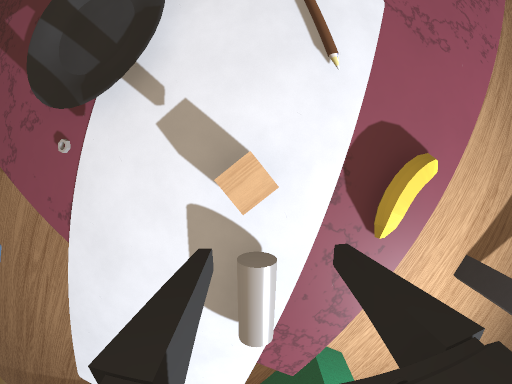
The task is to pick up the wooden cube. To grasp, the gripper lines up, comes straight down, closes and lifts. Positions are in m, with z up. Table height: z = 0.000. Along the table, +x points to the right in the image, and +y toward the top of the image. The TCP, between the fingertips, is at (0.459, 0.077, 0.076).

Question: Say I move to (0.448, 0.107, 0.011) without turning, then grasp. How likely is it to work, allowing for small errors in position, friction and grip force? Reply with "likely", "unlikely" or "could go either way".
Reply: likely
